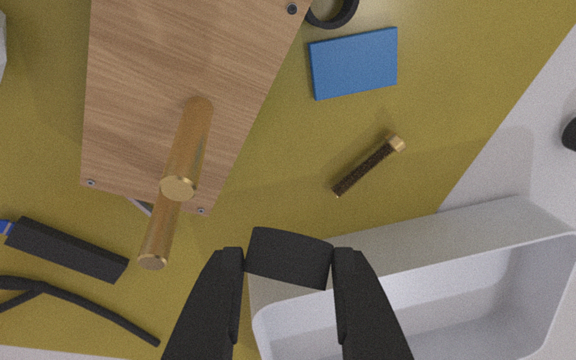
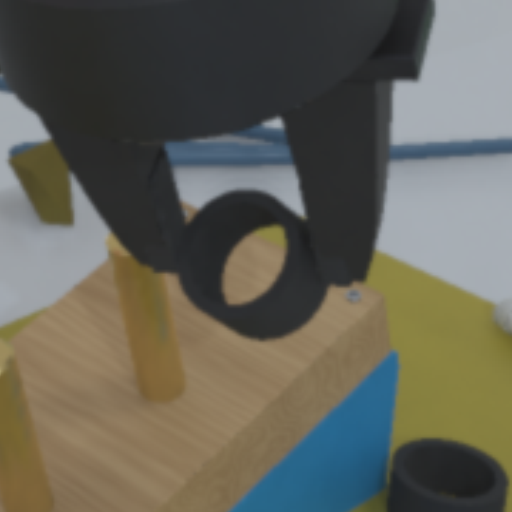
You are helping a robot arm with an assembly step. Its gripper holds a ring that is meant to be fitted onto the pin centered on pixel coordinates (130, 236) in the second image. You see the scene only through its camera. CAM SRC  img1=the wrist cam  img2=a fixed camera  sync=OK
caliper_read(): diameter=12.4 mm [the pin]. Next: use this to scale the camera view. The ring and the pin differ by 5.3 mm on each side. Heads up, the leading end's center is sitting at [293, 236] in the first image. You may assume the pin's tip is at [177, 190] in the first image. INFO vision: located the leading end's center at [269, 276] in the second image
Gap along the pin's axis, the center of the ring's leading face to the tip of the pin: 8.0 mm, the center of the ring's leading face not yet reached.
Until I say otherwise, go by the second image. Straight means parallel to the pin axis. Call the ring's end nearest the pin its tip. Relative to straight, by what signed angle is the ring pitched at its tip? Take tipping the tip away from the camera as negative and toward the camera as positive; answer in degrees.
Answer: -23°
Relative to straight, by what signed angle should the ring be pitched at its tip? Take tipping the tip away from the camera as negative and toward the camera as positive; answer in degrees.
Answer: +23°
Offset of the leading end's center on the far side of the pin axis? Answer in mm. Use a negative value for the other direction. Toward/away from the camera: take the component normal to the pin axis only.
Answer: -30.0
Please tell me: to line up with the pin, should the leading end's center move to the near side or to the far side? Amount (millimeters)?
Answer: 30.0 mm to the far side
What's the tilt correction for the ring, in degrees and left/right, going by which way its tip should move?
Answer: 25° left
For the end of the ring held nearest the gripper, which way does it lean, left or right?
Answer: left
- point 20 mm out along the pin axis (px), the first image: [164, 240]
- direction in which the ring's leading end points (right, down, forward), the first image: [0.23, -0.94, 0.26]
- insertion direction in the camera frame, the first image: [-0.04, -0.70, 0.71]
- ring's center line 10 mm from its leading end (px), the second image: [248, 261]
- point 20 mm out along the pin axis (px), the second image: [116, 171]
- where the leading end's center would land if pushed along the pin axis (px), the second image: [274, 303]
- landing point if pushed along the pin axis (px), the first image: [292, 219]
